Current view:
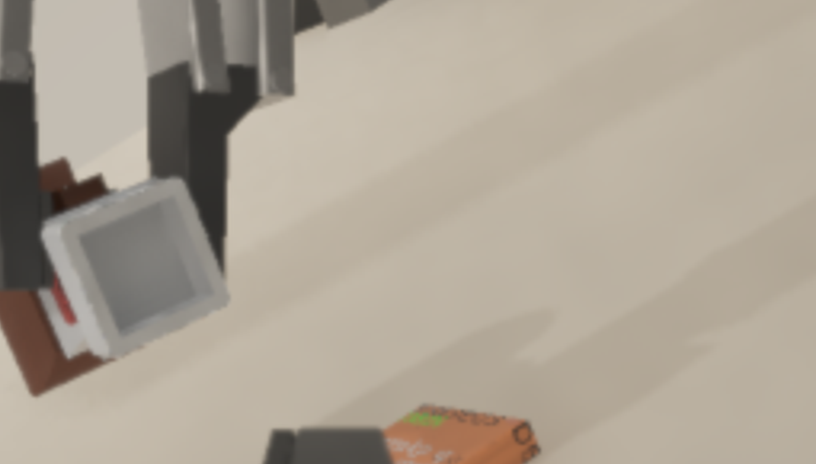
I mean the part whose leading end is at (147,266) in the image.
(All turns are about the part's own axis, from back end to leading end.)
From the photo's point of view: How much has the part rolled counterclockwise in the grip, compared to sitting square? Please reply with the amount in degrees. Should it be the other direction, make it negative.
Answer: +22
